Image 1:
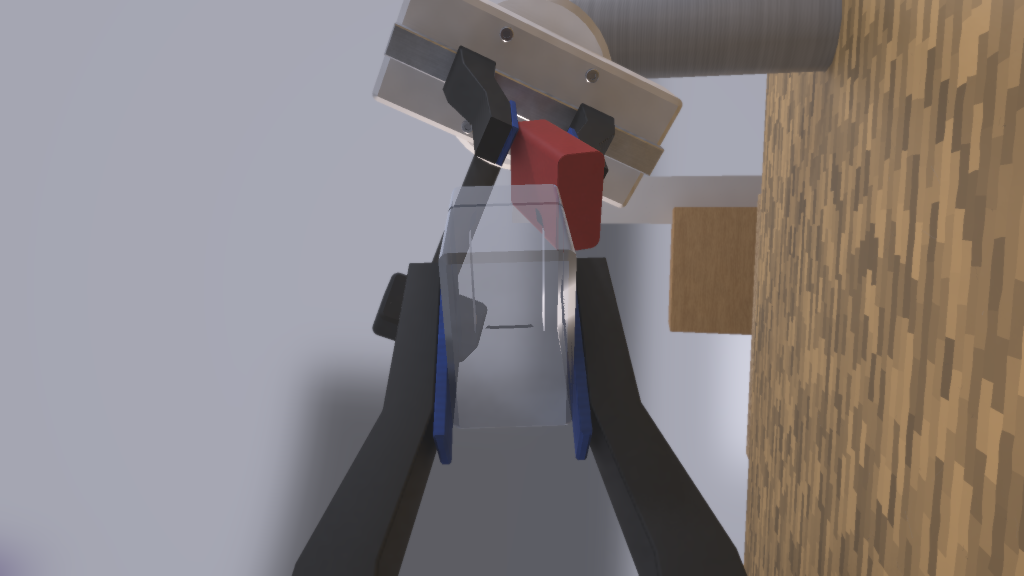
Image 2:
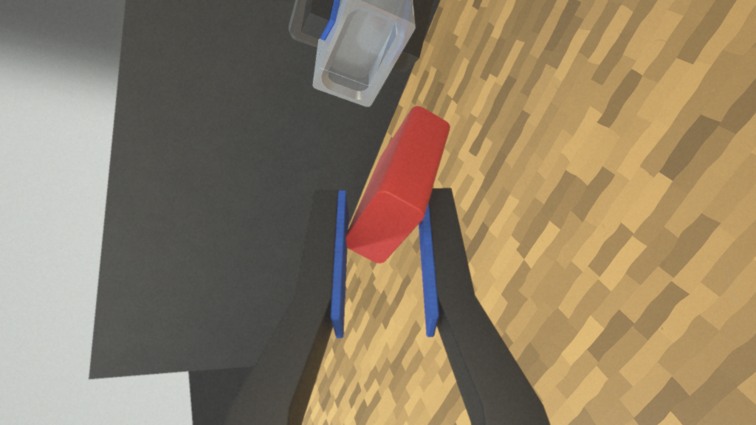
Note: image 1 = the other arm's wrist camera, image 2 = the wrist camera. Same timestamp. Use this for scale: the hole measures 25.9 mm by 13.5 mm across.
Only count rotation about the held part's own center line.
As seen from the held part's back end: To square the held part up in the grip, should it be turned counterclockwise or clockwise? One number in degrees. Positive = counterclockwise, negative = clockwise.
26
